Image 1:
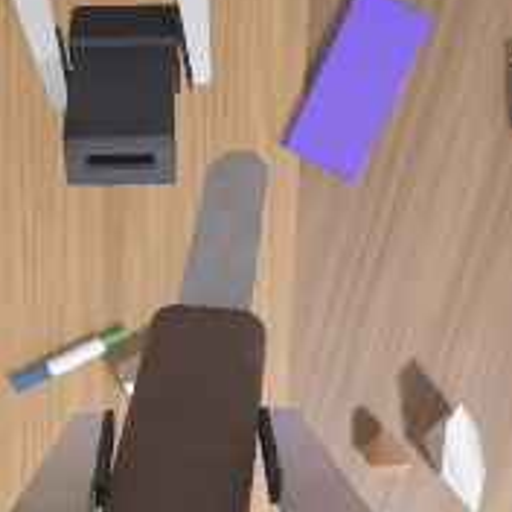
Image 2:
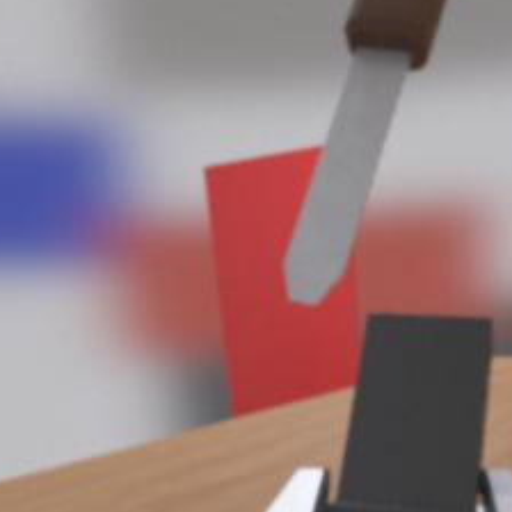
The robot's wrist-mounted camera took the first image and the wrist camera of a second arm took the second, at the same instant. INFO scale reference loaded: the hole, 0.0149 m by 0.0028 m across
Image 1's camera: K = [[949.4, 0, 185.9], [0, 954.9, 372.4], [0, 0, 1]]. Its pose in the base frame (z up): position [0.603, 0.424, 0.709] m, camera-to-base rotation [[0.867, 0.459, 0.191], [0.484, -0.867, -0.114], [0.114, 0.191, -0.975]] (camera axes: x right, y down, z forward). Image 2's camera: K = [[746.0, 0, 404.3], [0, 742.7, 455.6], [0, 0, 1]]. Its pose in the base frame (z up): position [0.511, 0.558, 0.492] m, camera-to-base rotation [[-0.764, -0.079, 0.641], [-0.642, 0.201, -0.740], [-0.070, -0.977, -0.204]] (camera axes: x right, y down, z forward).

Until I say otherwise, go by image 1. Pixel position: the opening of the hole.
[119, 162]
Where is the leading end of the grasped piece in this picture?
[241, 151]
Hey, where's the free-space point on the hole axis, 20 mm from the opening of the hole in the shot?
[116, 215]
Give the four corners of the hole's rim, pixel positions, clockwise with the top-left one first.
[86, 157], [152, 156], [152, 166], [88, 167]
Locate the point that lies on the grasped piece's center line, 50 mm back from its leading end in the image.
[219, 278]
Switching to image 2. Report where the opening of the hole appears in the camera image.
[432, 331]
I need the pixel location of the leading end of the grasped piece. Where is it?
[302, 302]
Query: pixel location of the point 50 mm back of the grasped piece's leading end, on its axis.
[365, 110]
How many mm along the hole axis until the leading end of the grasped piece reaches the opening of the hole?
3.0 mm
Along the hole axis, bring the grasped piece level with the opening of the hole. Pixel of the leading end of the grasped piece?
[300, 314]
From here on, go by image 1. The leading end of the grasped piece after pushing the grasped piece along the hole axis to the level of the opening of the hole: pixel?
[240, 144]
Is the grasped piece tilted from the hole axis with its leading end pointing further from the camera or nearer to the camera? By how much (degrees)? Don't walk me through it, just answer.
Further, 6°
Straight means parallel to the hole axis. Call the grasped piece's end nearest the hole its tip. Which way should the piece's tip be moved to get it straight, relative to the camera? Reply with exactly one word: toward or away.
toward
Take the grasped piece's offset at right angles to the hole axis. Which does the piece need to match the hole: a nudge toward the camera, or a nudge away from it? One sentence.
It needs a nudge away from the camera.
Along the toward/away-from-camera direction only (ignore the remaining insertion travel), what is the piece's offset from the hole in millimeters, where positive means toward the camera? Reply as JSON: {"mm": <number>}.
{"mm": 4.2}
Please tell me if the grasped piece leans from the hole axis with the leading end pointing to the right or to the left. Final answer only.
Right
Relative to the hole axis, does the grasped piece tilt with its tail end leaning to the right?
No
